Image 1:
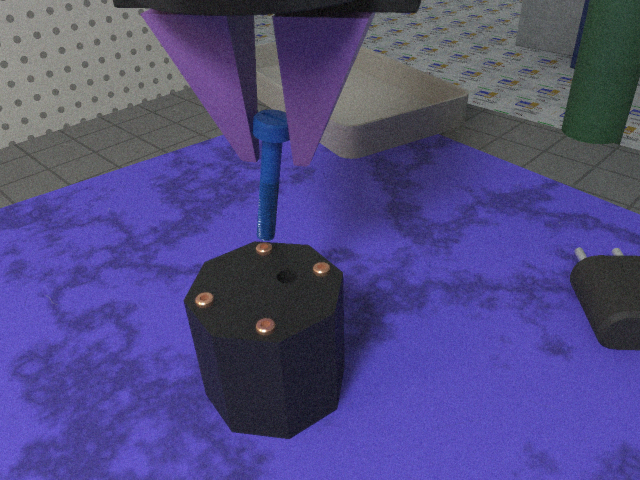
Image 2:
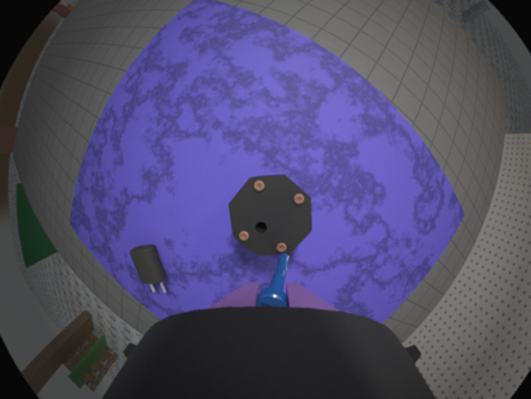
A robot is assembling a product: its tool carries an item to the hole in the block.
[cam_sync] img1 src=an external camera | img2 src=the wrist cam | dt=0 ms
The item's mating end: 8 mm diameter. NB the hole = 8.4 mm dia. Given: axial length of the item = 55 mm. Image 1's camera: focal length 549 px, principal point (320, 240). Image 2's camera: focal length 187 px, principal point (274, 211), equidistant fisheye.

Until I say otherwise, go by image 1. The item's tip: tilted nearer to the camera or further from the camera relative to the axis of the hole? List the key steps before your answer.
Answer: If it were straight, the item would be seen about 56° from end-on
It's seen about 53° from end-on
Its back end leans 56 - 53 = 3° nearer to the camera, so its tip points further from the camera
So: Further

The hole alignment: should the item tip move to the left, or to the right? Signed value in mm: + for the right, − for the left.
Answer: 7.0

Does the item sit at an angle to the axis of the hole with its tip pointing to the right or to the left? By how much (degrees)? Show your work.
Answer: Tip at (265, 236)
50 mm back along its center line: (273, 129)
If it were straight, that would be at (253, 126)
The difference has a component of 19.6 px to the right
At about 2.67 px/mm, that's 19.6 / 2.67 = 7.3 mm
Its back end leans asin(7.3 / 50) = 8° that way, so its tip points to the left
So: Left, 8°

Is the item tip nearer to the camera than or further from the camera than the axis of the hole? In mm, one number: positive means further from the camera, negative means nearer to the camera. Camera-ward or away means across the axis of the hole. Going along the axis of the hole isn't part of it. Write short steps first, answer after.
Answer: Image 1: tip at (265, 236), hole at (287, 276)
Image 2: tip at (284, 258), hole at (261, 227)
Let g be the gap along the axis, d the offset away from image 1's camera, and s the offset to the right in image 1
s ≈ -7.0 mm
In image 1 it looks 18.1 mm out along the axis: 0.78 g + 0.62 d + 0.01 s = 18.1
In image 2 it looks 21.4 mm across the axis (right is positive): 0.57 d - 0.82 s = 21.4
Solving: g = 1.5 mm, d = 27.5 mm
So: 27.5
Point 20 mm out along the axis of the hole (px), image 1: (283, 234)
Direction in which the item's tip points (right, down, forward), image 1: [-0.12, 0.79, 0.60]
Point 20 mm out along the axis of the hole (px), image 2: (258, 237)
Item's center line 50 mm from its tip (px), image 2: (272, 301)
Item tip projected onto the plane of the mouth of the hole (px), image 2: (283, 257)
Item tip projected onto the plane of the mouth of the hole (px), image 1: (266, 239)
